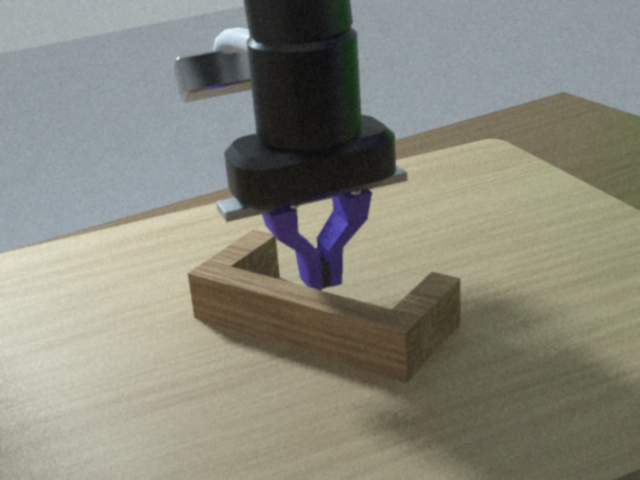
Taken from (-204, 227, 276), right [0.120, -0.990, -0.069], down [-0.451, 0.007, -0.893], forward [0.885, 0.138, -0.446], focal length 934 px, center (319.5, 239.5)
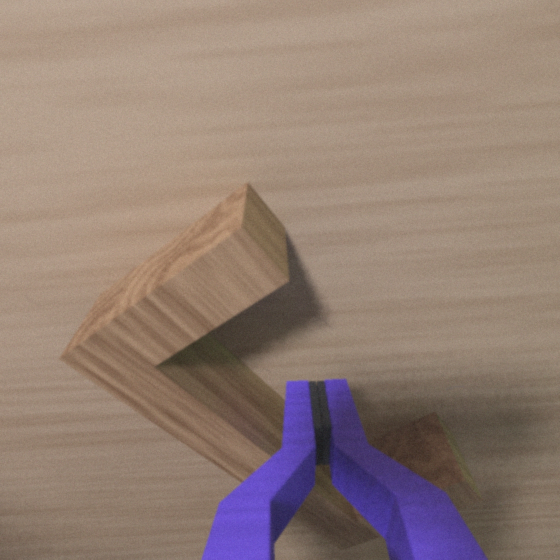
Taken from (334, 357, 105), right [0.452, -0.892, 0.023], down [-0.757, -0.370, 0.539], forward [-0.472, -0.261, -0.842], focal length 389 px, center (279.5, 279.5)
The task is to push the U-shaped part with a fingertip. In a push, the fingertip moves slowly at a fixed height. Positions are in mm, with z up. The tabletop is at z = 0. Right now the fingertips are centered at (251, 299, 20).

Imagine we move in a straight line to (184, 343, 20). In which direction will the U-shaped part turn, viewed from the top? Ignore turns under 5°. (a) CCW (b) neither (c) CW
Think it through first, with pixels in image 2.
The push goes from (315, 400) to (125, 474).
In image 2, it goes mostly left.
The center of mass is at (280, 416). Projected to the push's height, it's at (281, 430).
The push's line passes above the center of mass.
Pushing left, above the center of mass, turns it counterclockwise.
Answer: a
